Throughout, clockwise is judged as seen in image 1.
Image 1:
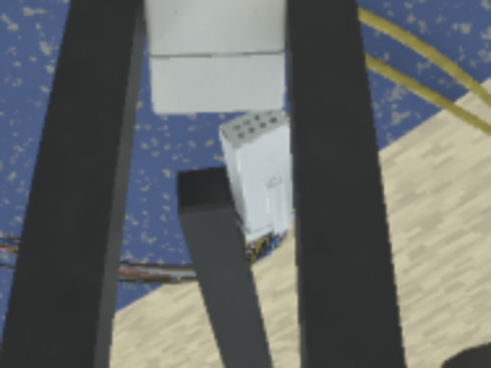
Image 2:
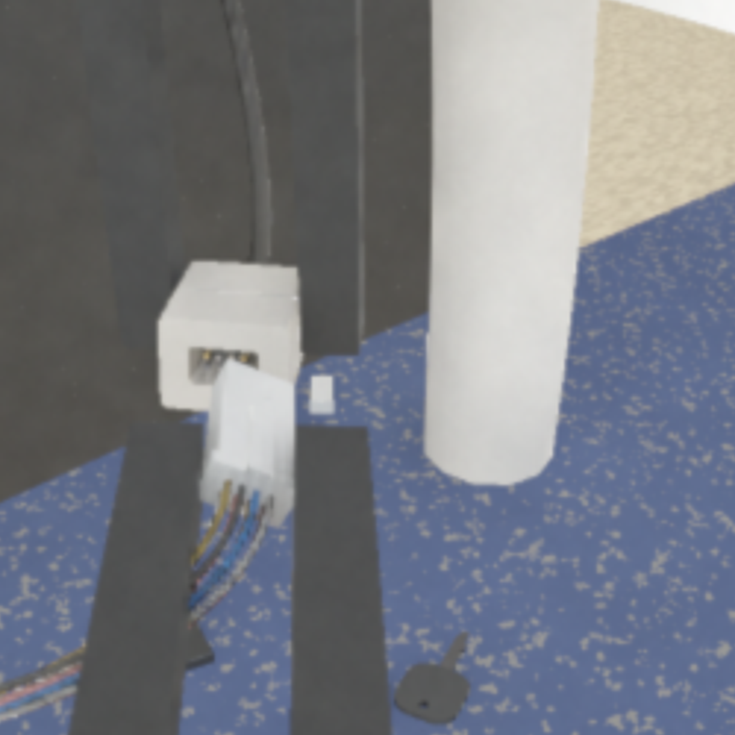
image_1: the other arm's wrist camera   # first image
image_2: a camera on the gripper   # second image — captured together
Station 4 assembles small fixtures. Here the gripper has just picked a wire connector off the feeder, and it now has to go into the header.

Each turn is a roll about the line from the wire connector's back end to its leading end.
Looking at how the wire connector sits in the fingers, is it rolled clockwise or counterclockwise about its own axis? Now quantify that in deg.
23.9° counterclockwise
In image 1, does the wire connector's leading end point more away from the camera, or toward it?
toward
